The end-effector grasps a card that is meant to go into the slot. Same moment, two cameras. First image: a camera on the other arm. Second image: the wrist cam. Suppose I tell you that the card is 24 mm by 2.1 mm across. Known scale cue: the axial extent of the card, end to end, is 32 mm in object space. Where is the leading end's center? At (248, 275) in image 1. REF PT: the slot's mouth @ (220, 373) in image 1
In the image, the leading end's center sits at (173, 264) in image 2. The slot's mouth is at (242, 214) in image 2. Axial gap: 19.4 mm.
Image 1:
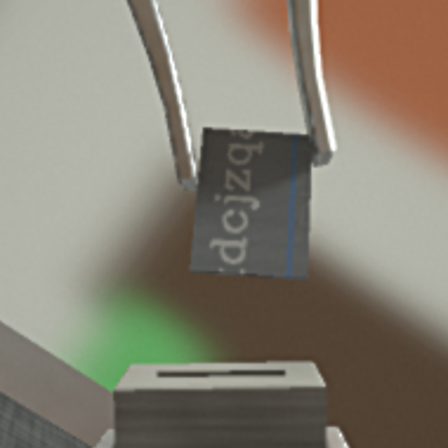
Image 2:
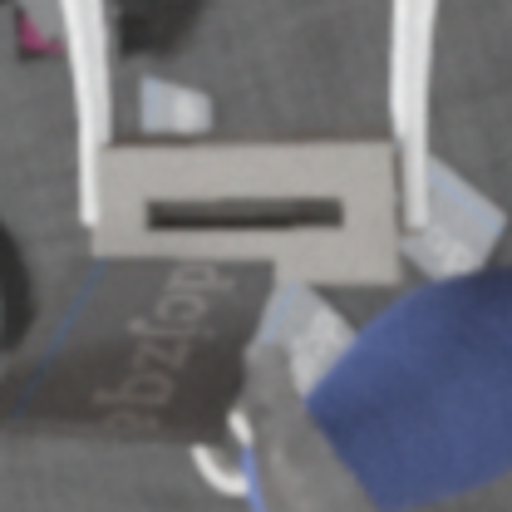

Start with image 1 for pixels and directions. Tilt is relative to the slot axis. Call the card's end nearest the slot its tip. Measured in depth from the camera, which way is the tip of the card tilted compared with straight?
Toward the camera

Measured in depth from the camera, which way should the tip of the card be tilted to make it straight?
Away from the camera

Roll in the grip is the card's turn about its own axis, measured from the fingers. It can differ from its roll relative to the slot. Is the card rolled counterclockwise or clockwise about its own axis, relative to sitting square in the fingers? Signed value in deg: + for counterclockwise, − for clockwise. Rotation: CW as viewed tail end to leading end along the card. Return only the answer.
5

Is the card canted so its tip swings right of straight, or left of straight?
Left

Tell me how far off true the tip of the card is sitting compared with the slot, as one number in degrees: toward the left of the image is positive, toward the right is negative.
5°

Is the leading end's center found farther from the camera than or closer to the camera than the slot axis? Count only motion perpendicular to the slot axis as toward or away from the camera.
Farther
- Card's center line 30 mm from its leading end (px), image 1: (257, 141)
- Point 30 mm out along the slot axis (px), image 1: (217, 224)
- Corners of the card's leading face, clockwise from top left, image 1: (189, 270), (307, 278), (306, 280), (190, 272)
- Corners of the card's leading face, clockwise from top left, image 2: (75, 253), (274, 258), (276, 274), (77, 269)
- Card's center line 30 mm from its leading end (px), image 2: (102, 419)
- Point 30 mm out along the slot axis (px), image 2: (211, 256)
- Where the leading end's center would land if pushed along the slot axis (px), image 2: (198, 235)
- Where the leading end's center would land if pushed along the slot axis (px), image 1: (250, 369)
